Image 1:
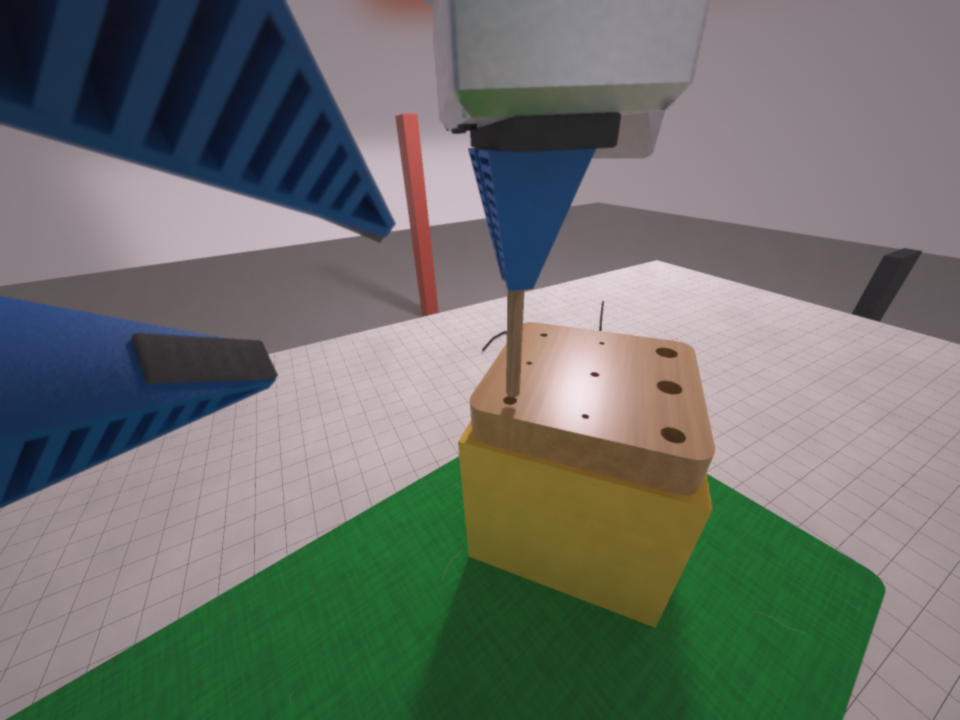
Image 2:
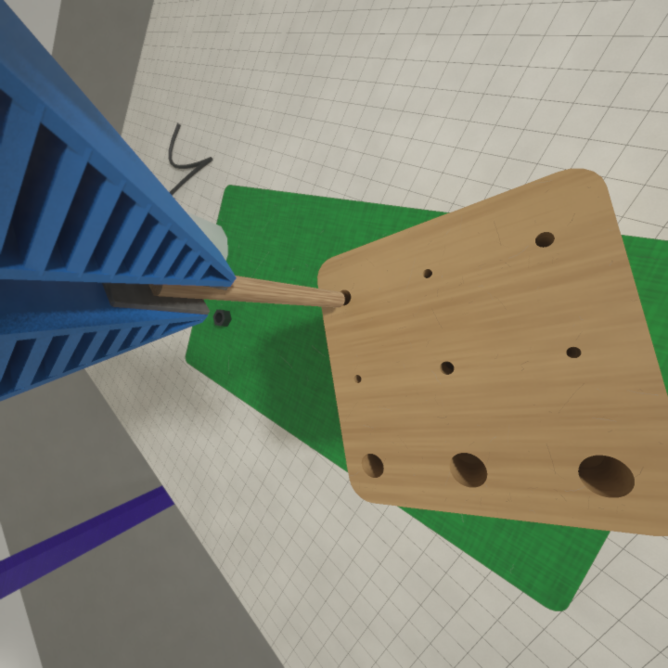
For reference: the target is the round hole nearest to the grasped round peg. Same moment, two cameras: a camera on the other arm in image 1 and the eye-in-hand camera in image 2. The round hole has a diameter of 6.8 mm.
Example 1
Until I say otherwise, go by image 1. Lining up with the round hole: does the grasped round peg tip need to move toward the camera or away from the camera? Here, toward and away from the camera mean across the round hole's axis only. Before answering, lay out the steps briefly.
Image 1: leading end at (512,392), round hole at (509,400)
Image 2: leading end at (338,299), round hole at (343,297)
Let g be the gap along the axis, d the offset away from image 1's camera, and s the offset to the right in image 1
s ≈ 1.4 mm
In image 1 it looks 3.8 mm out along the axis: 0.79 g + 0.62 d = 3.8
In image 2 it looks 2.0 mm out along the axis: 0.47 g - 0.61 d - 0.64 s = 2.0
Solving: g = 5.3 mm, d = -0.6 mm
Answer: Away
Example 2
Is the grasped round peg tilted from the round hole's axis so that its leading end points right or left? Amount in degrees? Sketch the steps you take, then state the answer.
Leading end at (512,392)
50 mm back along its center line: (515,295)
If it were straight, that would be at (514,289)
The difference has a component of 1.5 px right
At about 2.6 px/mm, that's 1.5 / 2.6 = 0.6 mm
Its rear end leans asin(0.6 / 50) = 1° that way, so its leading end points left
Answer: 1° left
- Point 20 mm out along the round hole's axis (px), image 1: (510,364)
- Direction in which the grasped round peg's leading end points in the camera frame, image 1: [0.03, 0.79, 0.61]
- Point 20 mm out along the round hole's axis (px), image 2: (319,290)
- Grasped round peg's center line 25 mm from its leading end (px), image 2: (297,295)
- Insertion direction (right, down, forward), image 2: [0.48, 0.01, 0.88]
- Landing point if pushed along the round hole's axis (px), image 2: (343,301)
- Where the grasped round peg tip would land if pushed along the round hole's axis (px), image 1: (512,401)
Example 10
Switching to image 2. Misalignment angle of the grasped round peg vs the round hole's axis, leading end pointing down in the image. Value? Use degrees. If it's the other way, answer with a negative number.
-5
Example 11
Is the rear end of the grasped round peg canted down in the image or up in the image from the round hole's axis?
Down
